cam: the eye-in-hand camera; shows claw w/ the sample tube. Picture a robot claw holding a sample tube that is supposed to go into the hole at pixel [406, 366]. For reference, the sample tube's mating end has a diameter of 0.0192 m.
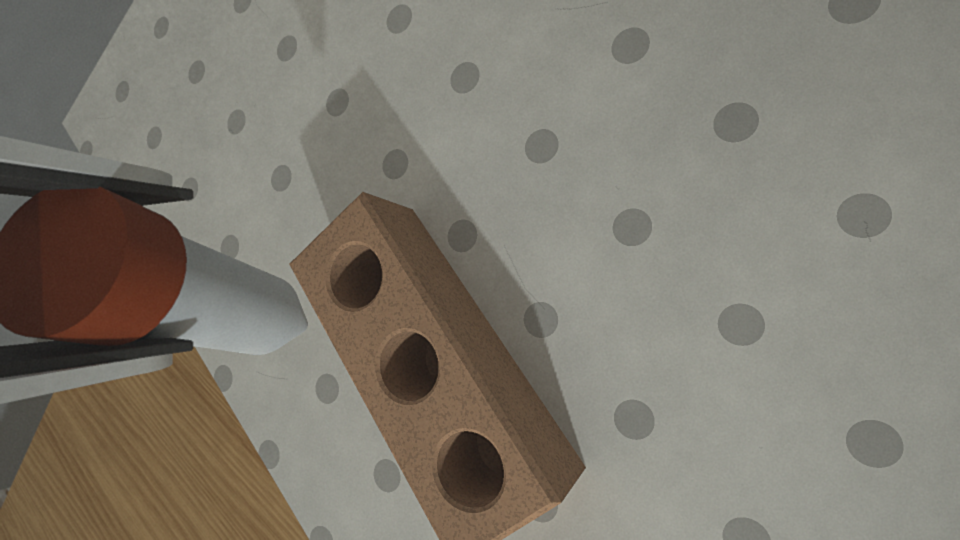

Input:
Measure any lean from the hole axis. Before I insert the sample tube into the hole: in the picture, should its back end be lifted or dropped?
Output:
Dropped

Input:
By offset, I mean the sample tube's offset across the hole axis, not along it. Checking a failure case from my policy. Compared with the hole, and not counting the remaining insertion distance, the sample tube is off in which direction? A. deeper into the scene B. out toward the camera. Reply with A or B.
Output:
A

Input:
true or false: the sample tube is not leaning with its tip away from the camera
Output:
false

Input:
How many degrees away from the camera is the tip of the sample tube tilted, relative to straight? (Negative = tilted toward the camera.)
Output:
15°

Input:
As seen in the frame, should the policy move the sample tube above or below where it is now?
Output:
Below

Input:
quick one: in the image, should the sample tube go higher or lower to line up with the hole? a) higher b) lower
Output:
b
